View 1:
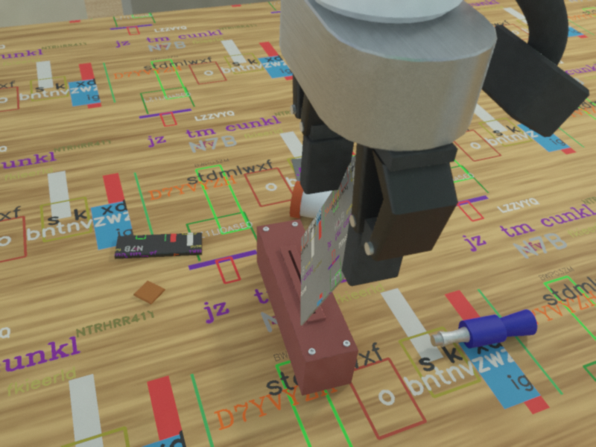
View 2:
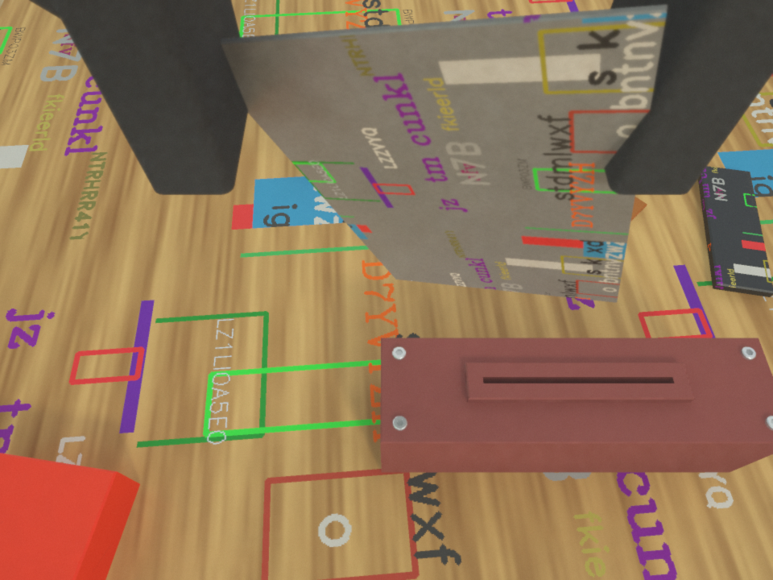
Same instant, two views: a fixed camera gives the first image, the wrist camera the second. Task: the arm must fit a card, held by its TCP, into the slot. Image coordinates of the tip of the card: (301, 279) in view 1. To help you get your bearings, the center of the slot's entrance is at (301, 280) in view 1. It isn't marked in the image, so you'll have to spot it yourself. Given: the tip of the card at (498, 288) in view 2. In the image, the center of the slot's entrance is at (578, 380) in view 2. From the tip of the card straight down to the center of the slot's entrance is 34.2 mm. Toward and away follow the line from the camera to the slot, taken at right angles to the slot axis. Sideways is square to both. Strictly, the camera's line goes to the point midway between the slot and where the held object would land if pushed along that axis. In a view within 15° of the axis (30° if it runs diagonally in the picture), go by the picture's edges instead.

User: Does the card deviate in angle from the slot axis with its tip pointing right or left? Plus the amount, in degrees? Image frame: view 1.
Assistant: 16 degrees left
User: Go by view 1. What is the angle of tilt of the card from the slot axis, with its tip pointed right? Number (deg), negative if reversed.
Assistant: -16
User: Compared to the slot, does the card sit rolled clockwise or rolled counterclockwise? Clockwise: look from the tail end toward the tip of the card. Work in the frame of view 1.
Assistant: clockwise
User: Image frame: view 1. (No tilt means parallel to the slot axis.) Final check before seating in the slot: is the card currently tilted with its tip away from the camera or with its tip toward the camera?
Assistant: It is tilted with its tip 14° away from the camera.
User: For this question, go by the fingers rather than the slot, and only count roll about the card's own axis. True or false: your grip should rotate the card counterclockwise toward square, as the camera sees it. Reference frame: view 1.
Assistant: True
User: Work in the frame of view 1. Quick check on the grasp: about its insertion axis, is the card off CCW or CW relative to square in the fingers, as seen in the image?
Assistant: CW
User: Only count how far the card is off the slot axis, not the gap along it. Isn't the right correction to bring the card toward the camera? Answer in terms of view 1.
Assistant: No
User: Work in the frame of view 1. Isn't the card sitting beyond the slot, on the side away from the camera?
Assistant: No
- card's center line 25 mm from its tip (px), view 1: (316, 260)
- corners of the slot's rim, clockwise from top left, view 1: (287, 251), (290, 250), (315, 312), (312, 313)
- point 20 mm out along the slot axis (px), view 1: (303, 258)
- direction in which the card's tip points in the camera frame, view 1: [-0.31, 0.50, 0.81]
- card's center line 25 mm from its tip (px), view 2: (481, 249)
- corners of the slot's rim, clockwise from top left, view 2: (484, 376), (671, 376), (673, 383), (484, 383)
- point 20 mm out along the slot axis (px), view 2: (601, 351)
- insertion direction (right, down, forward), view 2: [0.00, 0.51, 0.86]
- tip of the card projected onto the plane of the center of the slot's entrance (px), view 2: (478, 346)
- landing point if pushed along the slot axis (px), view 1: (298, 317)
